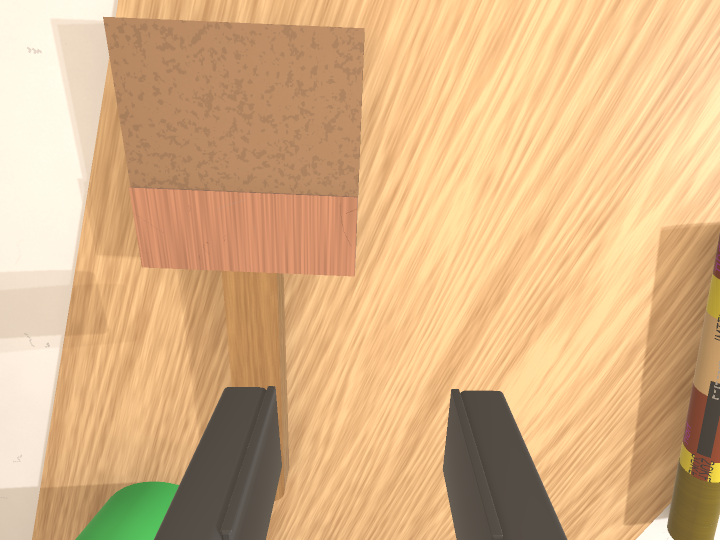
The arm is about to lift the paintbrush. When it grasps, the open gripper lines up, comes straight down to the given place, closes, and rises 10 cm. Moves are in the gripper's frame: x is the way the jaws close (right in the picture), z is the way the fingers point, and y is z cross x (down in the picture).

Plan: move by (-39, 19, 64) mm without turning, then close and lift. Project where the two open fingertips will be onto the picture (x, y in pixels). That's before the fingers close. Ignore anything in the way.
(207, 340) and (304, 341)

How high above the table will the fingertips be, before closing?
8 mm

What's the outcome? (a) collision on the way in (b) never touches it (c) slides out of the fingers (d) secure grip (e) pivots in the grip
d

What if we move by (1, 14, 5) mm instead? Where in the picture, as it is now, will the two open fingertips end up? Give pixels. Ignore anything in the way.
(293, 460) and (444, 462)

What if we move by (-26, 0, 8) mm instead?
(172, 400) and (326, 402)
